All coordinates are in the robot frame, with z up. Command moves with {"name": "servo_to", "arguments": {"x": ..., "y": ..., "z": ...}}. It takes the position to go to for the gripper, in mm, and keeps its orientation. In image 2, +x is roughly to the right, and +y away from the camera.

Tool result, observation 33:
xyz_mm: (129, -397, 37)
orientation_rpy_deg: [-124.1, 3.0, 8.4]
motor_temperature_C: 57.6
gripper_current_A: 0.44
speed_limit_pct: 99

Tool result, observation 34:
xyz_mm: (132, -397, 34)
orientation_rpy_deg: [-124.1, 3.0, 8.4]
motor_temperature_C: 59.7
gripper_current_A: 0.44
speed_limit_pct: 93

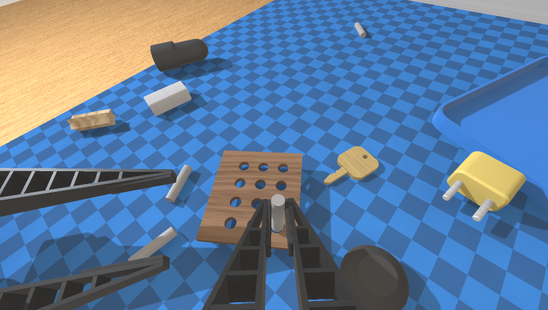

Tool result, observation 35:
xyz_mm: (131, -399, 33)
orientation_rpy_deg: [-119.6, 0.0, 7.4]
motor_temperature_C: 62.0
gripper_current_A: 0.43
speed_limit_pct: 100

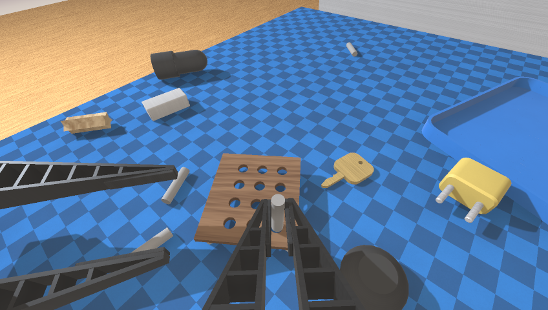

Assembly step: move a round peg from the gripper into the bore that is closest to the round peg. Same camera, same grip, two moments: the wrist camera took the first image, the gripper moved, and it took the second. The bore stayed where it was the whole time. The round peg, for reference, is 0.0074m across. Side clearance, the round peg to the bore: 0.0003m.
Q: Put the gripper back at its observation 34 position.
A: {"name": "servo_to", "arguments": {"x": 132, "y": -397, "z": 34}}
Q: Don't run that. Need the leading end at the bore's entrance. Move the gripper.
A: {"name": "servo_to", "arguments": {"x": 130, "y": -399, "z": 31}}
